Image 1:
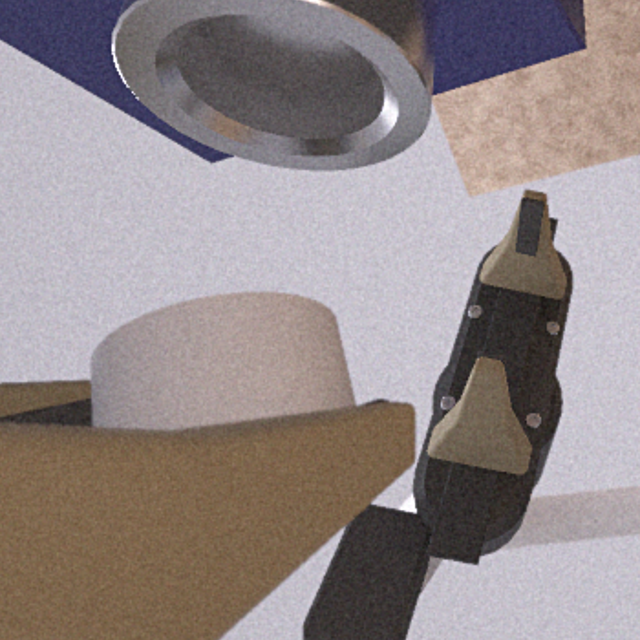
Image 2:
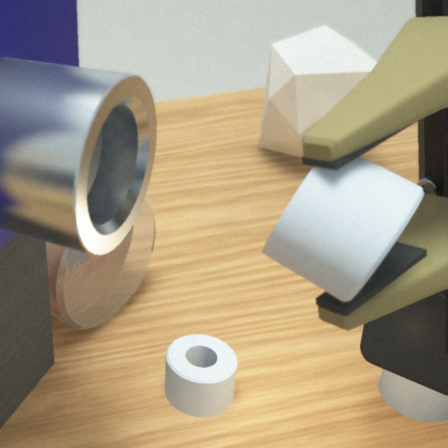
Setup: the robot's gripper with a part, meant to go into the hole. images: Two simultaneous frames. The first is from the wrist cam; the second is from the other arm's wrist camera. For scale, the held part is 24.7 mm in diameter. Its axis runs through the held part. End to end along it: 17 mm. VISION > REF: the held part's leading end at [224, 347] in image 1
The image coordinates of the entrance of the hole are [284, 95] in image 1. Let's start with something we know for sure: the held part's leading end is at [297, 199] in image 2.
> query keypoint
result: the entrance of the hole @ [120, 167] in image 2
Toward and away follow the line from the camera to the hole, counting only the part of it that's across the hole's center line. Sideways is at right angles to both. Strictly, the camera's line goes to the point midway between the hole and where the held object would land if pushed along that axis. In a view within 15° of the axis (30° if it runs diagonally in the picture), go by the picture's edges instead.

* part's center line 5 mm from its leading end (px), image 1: [230, 387]
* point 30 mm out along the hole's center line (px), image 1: [246, 293]
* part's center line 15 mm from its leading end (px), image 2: [372, 240]
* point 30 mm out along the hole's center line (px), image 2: [258, 196]
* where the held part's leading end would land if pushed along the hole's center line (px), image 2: [122, 163]
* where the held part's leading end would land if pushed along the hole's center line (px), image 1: [275, 91]
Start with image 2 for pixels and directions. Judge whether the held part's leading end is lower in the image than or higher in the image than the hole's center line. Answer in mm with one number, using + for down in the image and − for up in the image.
-1
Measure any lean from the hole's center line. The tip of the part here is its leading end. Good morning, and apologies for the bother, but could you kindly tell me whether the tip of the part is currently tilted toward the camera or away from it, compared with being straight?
Toward
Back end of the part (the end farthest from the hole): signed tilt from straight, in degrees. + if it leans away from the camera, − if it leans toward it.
4°
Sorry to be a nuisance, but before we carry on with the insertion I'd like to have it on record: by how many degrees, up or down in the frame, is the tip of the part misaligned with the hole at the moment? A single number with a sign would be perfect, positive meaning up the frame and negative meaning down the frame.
+18°
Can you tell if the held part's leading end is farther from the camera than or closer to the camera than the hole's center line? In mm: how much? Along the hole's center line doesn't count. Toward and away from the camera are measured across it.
farther, 1 mm
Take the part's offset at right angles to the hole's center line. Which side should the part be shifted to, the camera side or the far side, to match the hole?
The camera side, 1 mm.
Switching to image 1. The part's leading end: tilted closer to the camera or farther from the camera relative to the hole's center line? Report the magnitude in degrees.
farther, 10°
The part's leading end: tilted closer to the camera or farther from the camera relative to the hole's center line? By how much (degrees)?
farther, 10°
